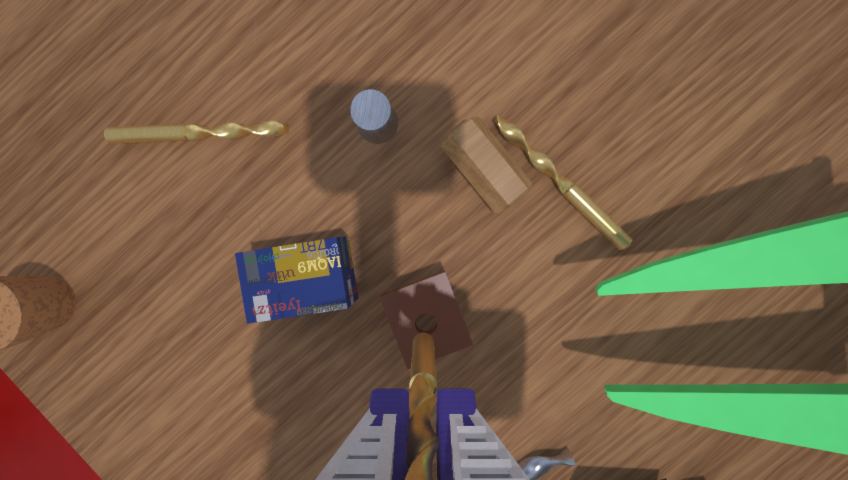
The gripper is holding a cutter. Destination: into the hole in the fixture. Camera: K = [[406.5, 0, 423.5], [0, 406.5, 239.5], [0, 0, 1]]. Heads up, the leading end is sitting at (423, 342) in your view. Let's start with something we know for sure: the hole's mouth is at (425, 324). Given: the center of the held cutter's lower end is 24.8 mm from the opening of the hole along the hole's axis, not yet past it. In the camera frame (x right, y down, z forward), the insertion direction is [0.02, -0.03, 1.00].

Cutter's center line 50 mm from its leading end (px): (423, 417)
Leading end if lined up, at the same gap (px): (424, 342)
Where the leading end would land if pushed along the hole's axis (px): (424, 324)
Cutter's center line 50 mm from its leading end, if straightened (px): (418, 408)

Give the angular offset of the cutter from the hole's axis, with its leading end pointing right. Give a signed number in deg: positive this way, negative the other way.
-1

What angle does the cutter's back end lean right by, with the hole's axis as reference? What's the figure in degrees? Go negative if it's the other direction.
+1

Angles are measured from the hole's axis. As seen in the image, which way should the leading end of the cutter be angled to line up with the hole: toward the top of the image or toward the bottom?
bottom

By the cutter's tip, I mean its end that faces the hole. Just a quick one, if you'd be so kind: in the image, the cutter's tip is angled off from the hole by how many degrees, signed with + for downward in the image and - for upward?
-2°

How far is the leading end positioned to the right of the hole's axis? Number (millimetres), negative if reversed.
-0.4

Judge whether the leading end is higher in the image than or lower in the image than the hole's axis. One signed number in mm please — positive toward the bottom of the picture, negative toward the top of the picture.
0.0
